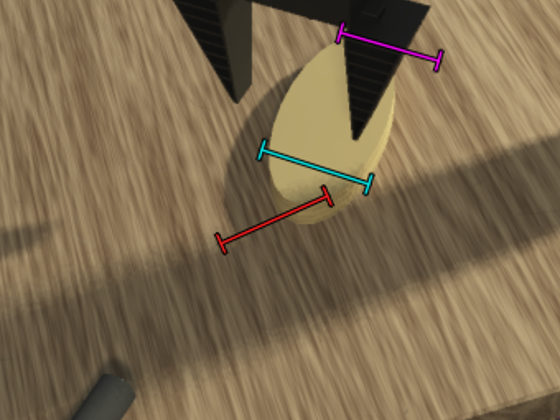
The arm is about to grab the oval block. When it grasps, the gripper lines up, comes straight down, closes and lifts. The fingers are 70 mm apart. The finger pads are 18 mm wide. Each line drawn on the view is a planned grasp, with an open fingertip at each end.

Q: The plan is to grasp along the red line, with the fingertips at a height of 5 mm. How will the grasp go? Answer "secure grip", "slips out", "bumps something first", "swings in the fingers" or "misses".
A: bumps something first
